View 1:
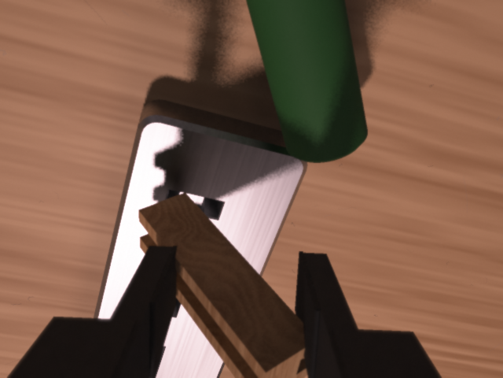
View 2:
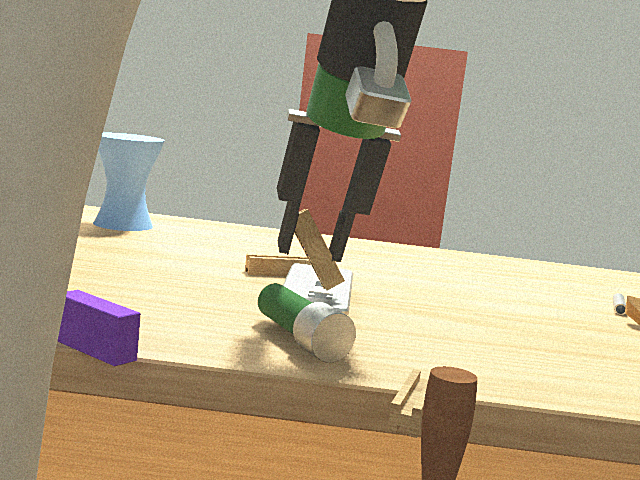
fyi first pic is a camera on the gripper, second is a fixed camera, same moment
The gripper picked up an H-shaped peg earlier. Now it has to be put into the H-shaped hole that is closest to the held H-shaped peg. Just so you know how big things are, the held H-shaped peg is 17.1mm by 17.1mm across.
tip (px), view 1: [162, 220]
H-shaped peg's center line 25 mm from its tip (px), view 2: [320, 258]
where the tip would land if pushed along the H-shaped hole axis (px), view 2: [332, 298]
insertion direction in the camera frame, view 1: [-0.07, -0.51, 0.86]
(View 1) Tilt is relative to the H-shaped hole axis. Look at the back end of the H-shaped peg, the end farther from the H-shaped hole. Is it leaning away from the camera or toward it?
Away
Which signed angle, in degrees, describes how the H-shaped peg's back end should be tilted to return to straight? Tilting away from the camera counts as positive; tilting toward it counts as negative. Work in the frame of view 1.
-6.8°
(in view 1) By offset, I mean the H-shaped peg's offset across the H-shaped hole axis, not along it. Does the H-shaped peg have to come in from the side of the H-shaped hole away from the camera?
No
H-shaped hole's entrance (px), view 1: [189, 218]
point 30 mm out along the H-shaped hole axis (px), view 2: [324, 260]
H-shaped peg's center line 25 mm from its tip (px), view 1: [202, 269]
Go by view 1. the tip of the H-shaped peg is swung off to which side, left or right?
left
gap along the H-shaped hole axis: 11 mm
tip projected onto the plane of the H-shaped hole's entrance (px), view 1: [164, 201]
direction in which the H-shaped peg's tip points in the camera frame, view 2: [0.46, 0.88, 0.12]
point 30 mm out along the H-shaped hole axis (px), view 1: [187, 274]
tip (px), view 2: [334, 284]
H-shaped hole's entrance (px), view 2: [320, 295]
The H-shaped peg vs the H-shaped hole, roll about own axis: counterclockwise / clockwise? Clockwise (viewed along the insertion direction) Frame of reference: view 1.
counterclockwise
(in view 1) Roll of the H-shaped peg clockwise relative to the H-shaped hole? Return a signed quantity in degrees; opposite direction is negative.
-14.9
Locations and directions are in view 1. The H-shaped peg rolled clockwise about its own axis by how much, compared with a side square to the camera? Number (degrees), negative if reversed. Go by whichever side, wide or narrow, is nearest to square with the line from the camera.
26.7
